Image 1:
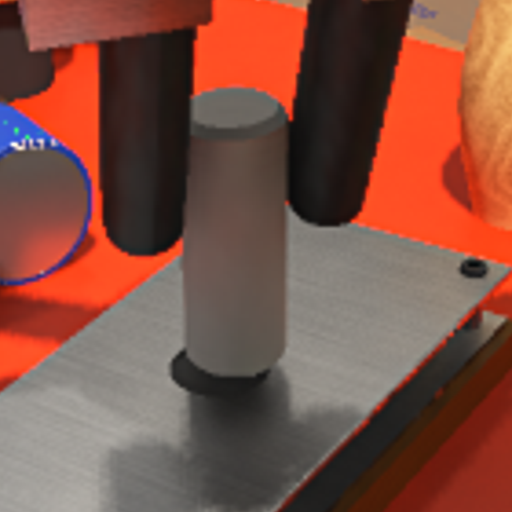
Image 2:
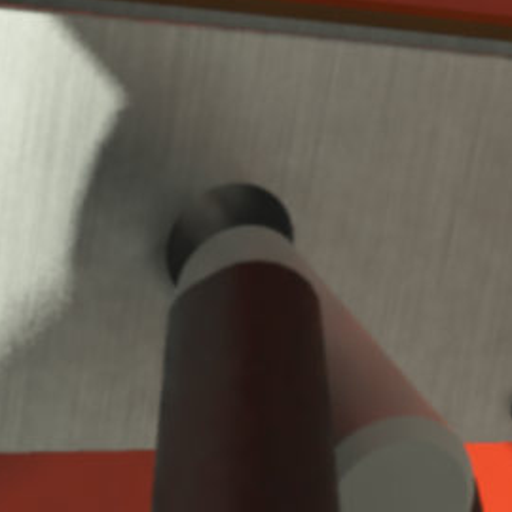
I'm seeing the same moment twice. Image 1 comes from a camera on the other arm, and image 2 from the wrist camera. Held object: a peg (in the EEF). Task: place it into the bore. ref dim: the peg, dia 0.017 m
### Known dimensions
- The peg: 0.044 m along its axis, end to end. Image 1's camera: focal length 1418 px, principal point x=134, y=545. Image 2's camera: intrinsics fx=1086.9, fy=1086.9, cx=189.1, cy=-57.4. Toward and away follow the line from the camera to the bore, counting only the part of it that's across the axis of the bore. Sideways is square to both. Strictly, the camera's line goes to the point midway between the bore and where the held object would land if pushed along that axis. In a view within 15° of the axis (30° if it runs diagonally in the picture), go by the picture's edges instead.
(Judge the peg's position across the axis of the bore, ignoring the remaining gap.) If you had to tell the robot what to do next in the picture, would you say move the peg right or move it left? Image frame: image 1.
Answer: I'd say move it left.

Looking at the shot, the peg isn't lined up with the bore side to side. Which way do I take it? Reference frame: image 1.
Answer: Left

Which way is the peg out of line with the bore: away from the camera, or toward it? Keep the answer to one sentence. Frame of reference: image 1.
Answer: It is out of line toward the camera.

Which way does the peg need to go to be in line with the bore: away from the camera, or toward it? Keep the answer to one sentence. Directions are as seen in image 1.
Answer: It needs to go away from the camera.
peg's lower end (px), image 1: x=235, y=353
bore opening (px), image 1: x=219, y=367
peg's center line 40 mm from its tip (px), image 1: x=231, y=132
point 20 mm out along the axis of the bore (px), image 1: x=216, y=265
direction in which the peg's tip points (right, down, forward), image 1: [0.06, 0.75, 0.66]
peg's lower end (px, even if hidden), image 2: x=237, y=284
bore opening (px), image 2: x=231, y=247
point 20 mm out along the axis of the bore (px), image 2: x=286, y=322
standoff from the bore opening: 3.8 mm
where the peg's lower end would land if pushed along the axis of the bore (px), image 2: x=228, y=271
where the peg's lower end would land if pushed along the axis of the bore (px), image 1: x=236, y=372
